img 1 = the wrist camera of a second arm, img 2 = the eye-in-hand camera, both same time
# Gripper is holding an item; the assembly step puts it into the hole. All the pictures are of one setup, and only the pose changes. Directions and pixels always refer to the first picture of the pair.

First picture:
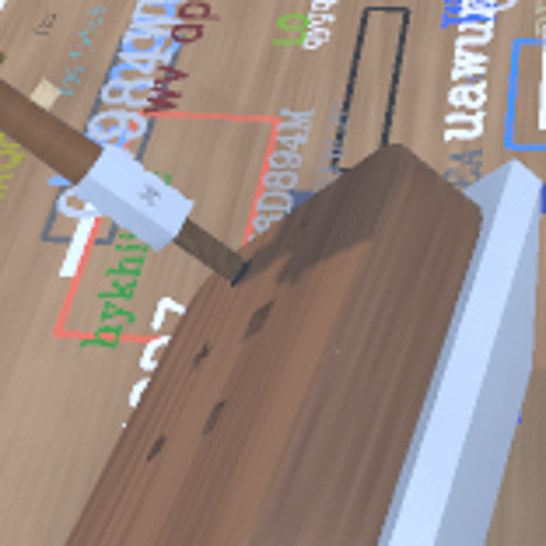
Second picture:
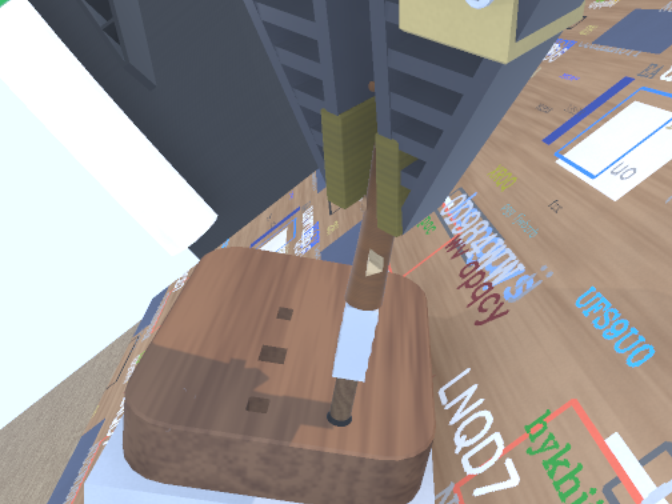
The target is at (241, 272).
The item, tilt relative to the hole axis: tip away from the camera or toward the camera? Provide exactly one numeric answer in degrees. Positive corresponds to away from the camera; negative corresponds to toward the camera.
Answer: 0

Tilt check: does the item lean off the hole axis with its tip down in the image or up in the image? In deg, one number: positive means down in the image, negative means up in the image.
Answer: 0

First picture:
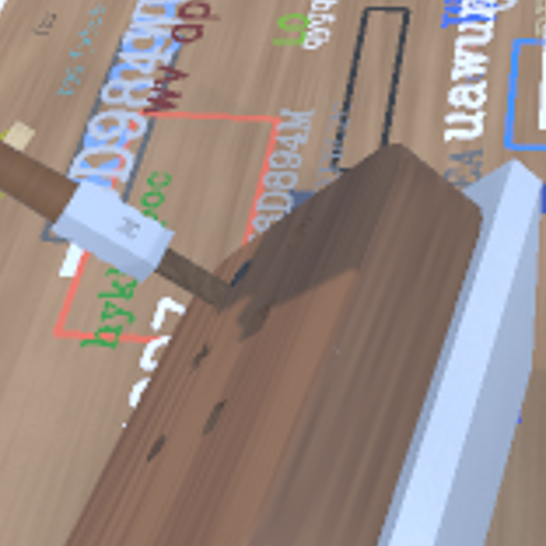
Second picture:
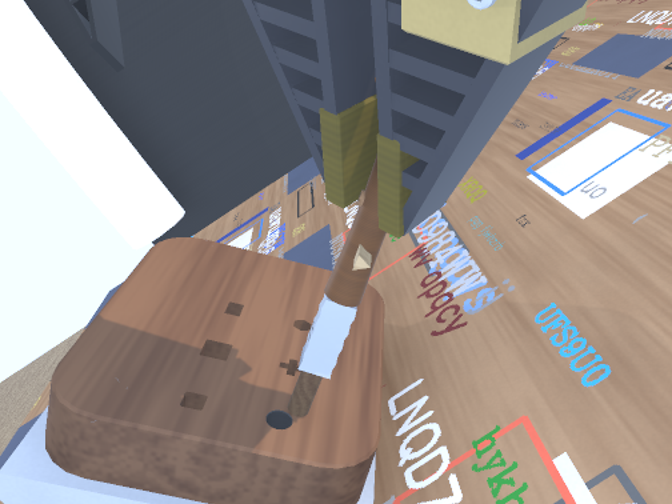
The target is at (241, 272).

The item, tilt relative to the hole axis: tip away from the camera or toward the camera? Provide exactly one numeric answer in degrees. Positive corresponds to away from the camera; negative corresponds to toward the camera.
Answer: -3

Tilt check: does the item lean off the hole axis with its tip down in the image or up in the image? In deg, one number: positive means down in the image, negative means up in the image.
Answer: -4

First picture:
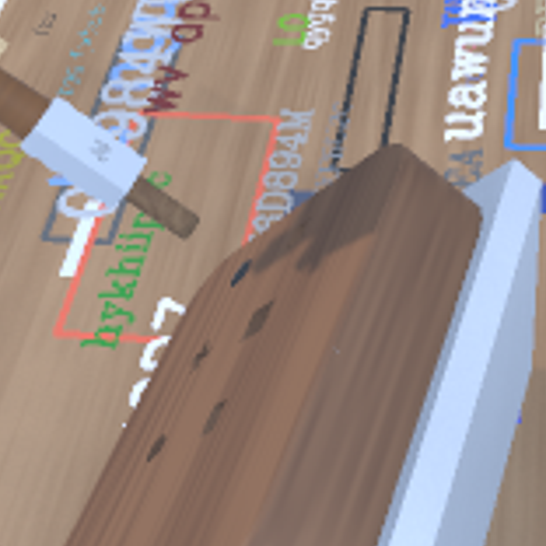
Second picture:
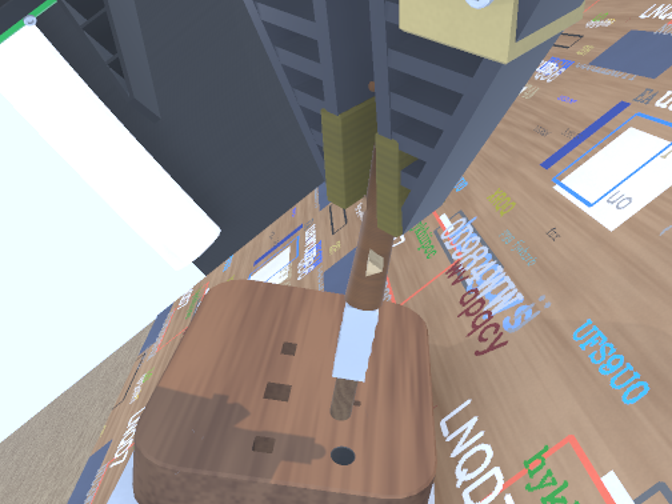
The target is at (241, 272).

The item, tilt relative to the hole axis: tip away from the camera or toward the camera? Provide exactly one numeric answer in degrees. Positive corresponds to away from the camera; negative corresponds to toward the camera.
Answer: -1

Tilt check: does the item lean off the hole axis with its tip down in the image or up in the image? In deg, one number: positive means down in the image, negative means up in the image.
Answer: 0

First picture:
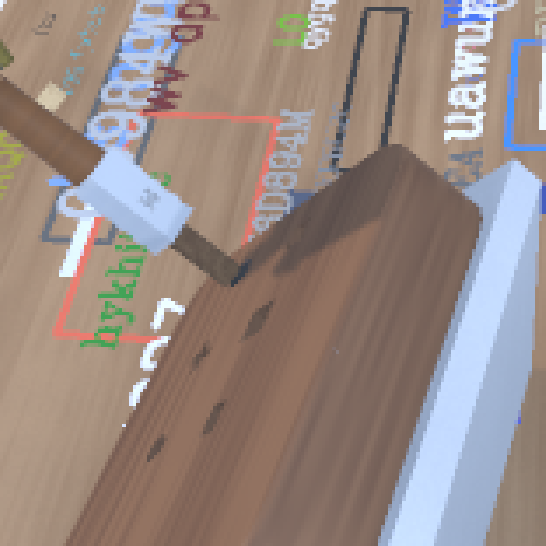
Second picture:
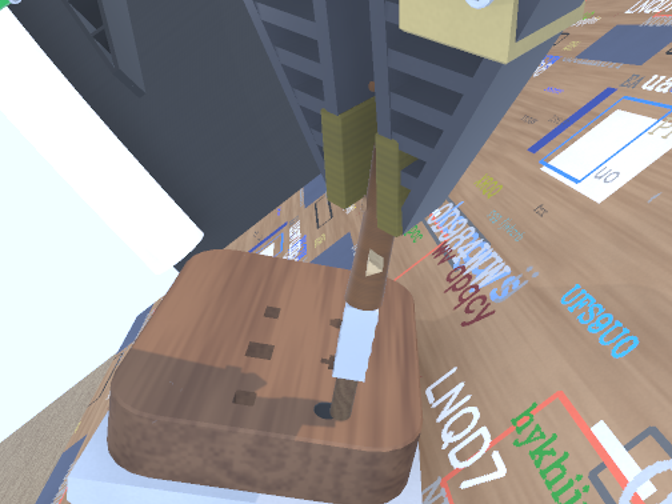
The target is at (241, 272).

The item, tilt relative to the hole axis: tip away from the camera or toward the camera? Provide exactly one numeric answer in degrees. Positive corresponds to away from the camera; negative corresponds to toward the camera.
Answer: -1

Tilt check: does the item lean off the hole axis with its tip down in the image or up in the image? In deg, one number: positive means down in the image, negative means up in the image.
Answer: 2

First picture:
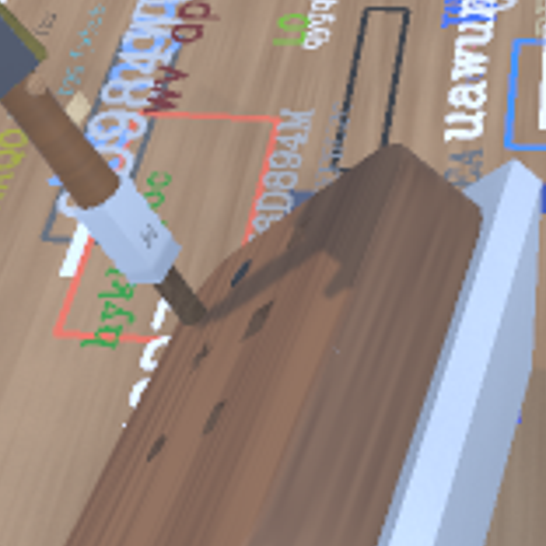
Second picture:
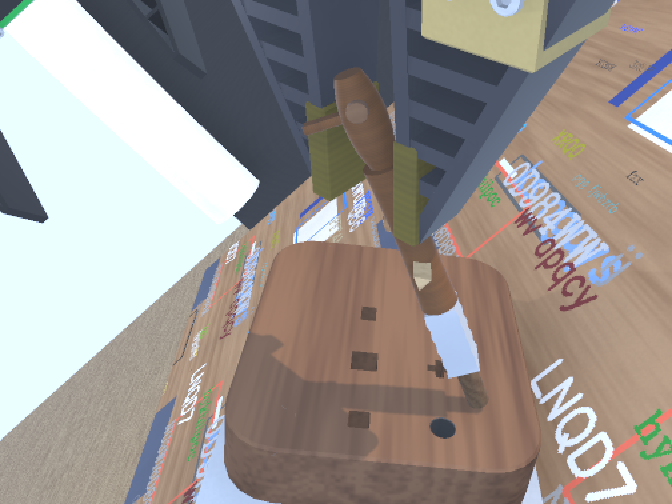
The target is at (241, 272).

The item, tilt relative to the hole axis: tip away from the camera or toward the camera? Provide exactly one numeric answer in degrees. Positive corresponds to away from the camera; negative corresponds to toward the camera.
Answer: 21

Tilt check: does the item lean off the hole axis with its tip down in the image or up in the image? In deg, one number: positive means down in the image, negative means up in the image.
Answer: 16
